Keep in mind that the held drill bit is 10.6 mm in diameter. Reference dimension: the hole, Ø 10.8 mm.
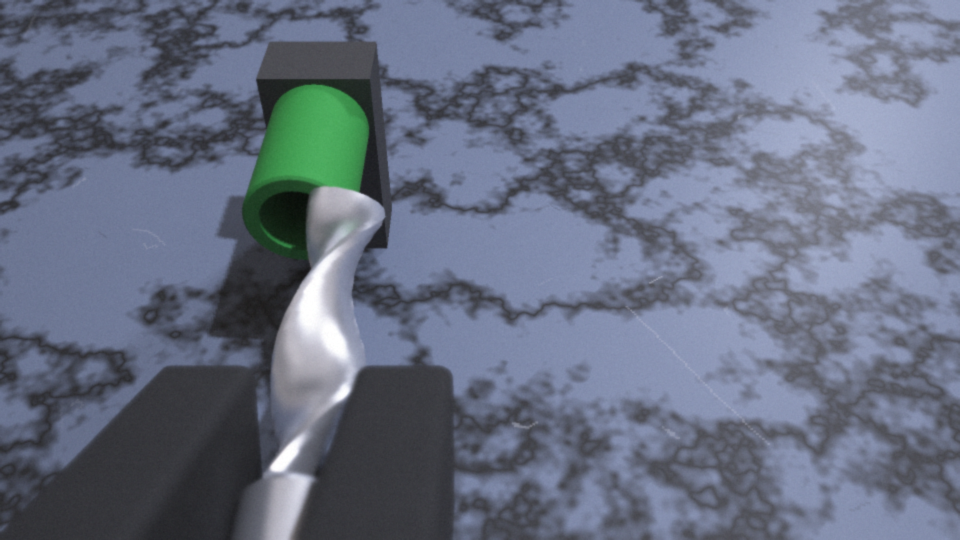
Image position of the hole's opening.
[297, 221]
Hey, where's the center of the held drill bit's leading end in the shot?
[347, 203]
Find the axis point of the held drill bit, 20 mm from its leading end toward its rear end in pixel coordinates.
[329, 309]
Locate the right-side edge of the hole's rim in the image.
[335, 229]
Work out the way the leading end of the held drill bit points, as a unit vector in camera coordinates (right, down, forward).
[0.00, -0.69, 0.72]
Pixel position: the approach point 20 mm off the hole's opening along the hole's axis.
[272, 327]
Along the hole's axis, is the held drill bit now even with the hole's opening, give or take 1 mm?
Yes
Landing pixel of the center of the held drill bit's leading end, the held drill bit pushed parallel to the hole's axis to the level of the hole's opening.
[348, 202]
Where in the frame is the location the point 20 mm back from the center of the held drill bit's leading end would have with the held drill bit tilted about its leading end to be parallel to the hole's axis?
[329, 309]
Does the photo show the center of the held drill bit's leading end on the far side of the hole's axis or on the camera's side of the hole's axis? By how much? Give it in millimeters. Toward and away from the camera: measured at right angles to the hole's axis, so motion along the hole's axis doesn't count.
5.3 mm to the camera's side
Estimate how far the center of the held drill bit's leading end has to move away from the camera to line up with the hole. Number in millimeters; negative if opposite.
+5.3
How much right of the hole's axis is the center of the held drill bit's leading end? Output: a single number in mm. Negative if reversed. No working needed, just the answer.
+6.2
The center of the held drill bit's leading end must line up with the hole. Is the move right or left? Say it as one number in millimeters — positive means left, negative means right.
+6.2
